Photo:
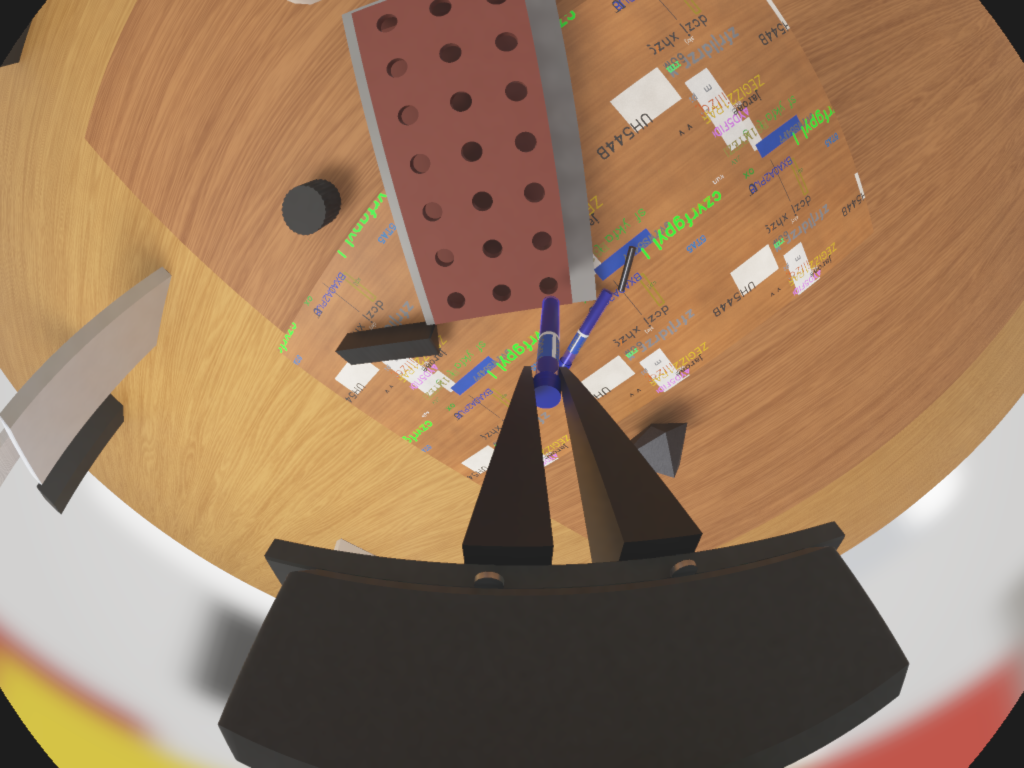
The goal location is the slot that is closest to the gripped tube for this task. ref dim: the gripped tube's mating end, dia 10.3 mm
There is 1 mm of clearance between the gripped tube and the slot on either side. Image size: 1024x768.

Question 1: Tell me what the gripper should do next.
Swing the gripped tube's rear end 6 deg to the right, pivoting on its tip. Shift the gripped tube 1.5 mm toward the viewer. Then guide it straight in.
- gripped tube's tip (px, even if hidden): [551, 302]
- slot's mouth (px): [548, 285]
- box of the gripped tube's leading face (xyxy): [543, 295, 558, 309]
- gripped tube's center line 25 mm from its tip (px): [549, 323]
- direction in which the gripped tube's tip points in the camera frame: [0.11, -0.61, 0.79]
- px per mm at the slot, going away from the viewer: 1.4
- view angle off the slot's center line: 24 deg
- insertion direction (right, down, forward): [0.01, -0.61, 0.79]
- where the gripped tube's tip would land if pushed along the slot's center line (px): [548, 288]
